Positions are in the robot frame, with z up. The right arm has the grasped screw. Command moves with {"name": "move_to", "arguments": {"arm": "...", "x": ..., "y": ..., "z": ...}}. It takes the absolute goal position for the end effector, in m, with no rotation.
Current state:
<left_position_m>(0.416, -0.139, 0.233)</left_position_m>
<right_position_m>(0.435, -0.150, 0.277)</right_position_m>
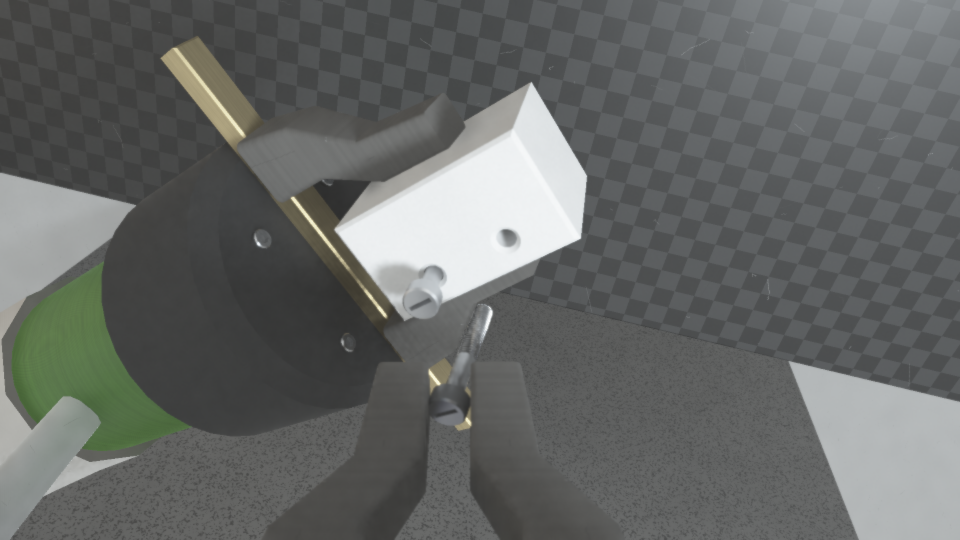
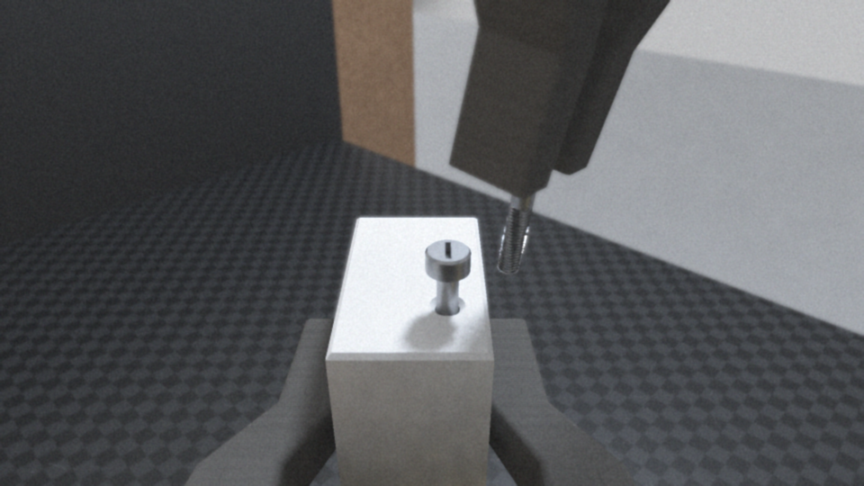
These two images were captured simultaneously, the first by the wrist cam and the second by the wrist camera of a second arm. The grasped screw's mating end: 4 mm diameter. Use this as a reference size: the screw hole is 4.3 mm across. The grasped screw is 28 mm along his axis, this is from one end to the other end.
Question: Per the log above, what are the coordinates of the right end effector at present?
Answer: (0.435, -0.150, 0.277)
